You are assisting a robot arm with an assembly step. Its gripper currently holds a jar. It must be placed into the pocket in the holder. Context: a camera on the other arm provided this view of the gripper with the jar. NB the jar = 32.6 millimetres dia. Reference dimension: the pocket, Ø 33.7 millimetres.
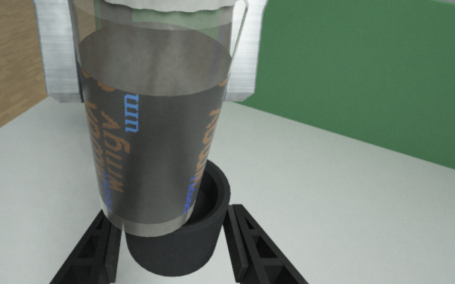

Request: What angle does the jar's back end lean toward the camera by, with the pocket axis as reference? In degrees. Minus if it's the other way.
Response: 2
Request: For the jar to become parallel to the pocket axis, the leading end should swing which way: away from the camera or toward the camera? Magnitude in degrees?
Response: 2° toward
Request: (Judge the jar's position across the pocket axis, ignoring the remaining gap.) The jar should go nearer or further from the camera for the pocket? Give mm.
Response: Further, 8.3 mm.
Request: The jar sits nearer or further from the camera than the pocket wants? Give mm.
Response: Nearer, 8.3 mm.
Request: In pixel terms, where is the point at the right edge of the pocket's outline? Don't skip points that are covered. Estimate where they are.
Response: (218, 186)
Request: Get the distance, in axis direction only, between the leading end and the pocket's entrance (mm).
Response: 1.2
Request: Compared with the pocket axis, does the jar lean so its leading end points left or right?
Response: left
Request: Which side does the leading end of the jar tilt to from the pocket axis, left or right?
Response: left
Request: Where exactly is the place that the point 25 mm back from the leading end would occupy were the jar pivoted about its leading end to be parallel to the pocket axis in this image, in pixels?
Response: (145, 143)
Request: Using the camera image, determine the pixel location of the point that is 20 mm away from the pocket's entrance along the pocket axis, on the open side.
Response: (176, 143)
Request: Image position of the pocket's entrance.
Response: (174, 185)
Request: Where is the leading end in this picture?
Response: (147, 200)
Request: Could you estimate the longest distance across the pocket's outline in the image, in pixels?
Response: 89
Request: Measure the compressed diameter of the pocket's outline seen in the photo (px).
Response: 65
